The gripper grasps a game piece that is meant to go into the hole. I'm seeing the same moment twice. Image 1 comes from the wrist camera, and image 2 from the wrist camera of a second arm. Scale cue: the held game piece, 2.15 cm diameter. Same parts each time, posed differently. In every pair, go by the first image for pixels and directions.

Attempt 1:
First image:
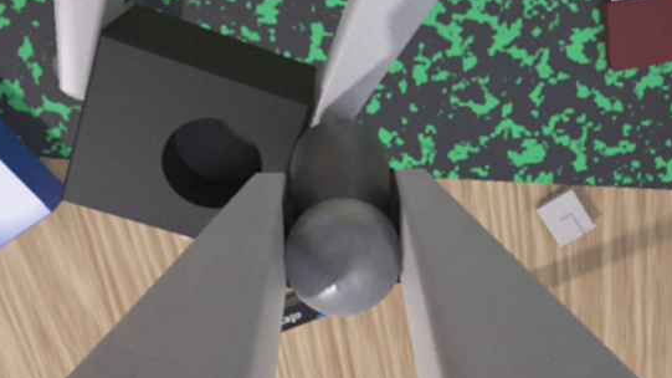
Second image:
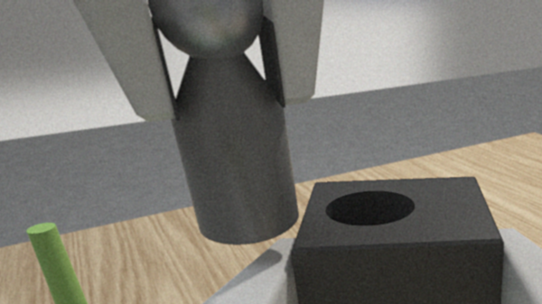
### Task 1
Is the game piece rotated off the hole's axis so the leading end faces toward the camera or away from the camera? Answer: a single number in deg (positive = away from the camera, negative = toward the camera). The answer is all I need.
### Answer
+4
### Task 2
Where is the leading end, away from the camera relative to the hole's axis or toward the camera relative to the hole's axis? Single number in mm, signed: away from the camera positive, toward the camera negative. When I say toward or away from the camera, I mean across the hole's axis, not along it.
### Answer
-7.3
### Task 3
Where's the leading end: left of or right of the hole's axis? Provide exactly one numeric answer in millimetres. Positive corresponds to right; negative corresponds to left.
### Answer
+27.5
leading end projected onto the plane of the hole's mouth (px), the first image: (340, 160)

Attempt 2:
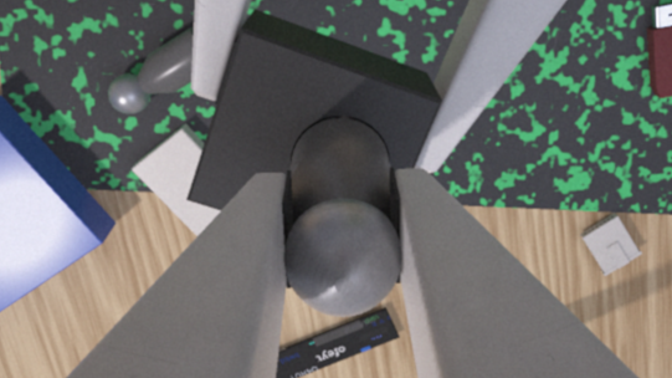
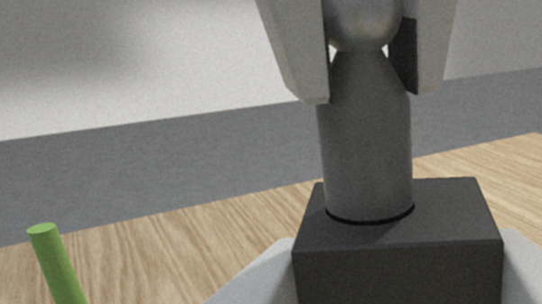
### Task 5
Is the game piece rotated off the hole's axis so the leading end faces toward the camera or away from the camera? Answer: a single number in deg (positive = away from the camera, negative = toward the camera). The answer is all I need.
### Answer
0
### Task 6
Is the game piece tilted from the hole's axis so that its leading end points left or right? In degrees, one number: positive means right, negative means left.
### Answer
0
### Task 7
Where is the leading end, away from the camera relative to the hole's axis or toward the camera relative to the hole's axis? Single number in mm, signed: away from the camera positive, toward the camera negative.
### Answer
0.0
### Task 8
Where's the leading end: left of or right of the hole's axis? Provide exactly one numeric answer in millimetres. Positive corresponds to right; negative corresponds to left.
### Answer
0.0
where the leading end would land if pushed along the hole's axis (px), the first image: (340, 162)

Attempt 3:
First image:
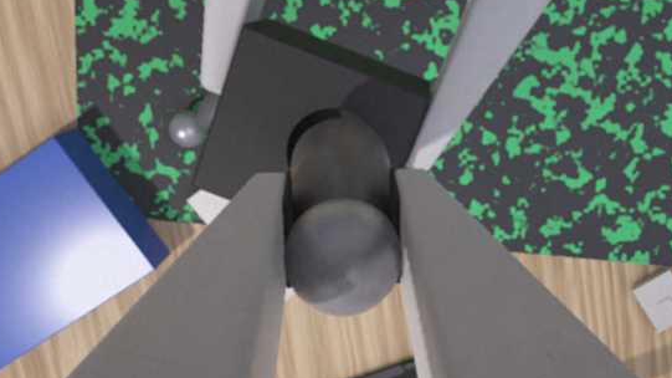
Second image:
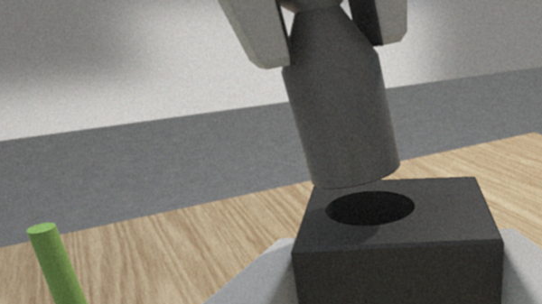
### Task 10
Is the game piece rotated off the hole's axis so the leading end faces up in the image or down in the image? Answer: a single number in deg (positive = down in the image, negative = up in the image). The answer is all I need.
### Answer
-6
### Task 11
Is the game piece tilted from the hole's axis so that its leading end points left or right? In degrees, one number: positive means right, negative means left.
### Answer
-7
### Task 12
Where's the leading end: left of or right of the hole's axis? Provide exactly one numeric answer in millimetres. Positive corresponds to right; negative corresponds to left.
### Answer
+2.8
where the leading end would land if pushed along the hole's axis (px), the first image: (345, 154)

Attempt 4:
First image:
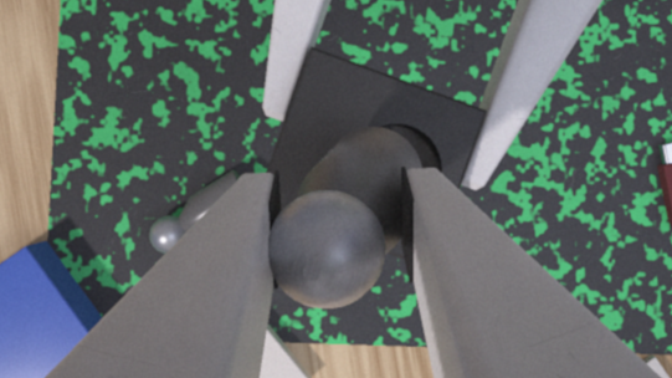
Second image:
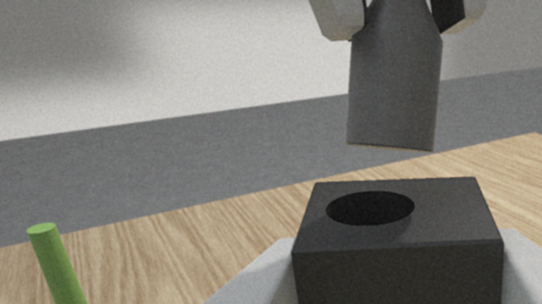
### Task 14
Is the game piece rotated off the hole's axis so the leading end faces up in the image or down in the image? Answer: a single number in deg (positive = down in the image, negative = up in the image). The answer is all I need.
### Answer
-15
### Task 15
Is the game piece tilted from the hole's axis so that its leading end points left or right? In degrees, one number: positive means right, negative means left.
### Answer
+13
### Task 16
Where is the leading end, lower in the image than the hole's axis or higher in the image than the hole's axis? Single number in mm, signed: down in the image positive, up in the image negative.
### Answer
+0.7
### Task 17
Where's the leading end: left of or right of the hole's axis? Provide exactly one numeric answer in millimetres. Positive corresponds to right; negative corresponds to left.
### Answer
-6.0
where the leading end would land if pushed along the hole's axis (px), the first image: (372, 172)

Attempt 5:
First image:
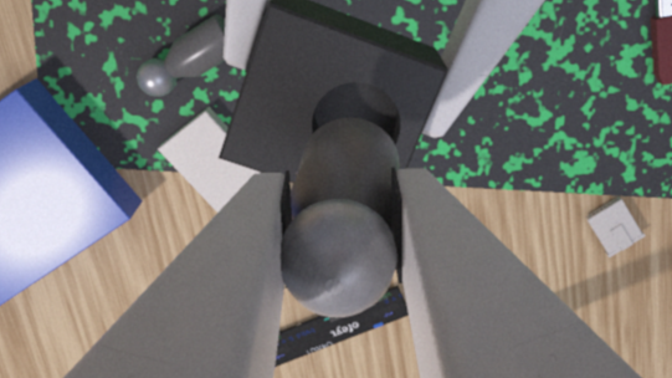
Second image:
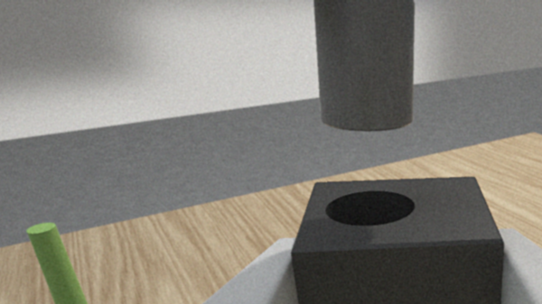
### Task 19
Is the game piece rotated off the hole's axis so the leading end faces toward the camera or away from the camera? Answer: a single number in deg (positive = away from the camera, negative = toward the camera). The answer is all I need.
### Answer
0
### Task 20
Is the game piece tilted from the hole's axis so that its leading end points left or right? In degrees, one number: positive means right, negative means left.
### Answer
+3
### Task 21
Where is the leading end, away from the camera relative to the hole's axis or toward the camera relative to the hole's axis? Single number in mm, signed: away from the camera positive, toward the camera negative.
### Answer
+2.4
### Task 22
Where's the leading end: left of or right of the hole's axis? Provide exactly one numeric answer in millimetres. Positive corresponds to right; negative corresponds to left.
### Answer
-1.5
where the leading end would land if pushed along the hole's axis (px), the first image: (350, 134)

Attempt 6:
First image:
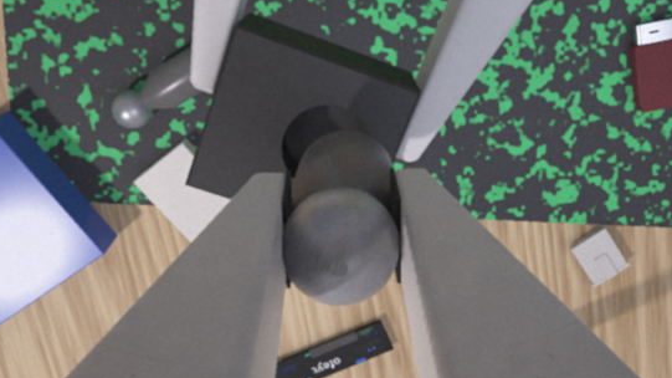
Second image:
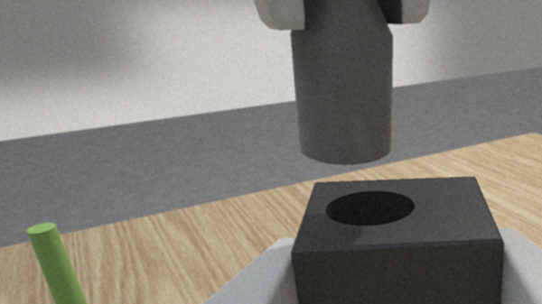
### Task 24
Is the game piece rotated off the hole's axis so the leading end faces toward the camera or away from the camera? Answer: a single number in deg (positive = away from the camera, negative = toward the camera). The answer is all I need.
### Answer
+4
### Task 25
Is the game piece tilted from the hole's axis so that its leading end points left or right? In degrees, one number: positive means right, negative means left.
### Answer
+2
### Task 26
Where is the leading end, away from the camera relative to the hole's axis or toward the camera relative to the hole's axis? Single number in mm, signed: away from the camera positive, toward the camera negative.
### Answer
+2.1
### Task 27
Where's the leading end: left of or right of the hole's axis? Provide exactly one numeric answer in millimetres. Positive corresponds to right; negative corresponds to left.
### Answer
+4.3
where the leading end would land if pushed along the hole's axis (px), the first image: (345, 157)
